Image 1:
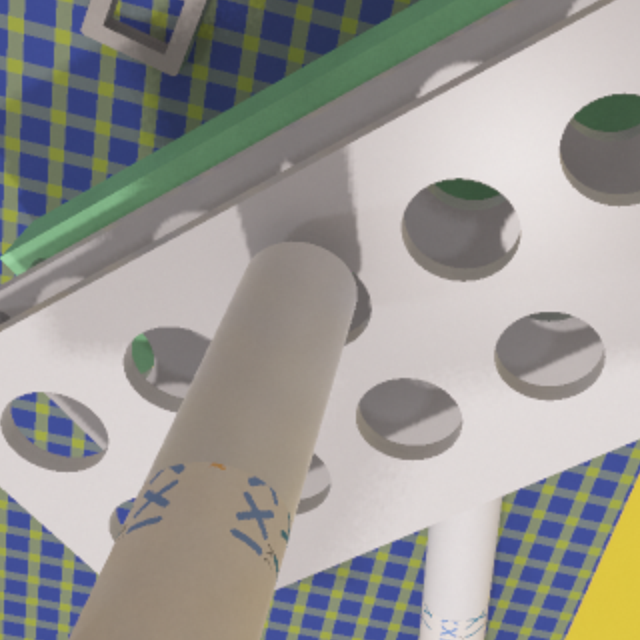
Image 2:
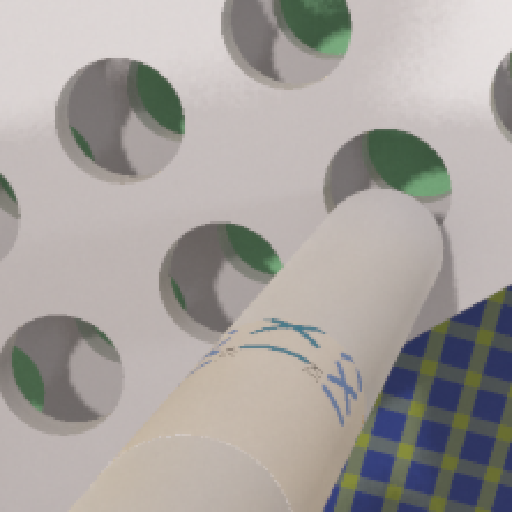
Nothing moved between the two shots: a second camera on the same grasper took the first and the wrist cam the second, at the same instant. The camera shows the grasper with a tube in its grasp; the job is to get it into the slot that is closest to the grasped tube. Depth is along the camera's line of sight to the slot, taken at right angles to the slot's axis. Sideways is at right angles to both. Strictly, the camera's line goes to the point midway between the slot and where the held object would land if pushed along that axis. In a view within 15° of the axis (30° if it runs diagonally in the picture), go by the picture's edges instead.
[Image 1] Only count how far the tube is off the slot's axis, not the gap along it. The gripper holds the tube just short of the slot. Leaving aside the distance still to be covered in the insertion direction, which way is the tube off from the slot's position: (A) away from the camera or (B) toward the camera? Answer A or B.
B
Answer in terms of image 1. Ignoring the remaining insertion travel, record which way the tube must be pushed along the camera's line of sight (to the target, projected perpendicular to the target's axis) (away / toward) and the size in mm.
Away, 7 mm
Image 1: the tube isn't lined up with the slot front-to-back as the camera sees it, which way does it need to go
back, away from the camera
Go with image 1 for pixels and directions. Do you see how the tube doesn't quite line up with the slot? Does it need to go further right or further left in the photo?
It needs to go further right.
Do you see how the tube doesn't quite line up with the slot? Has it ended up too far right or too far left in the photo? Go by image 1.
It's ended up too far left.
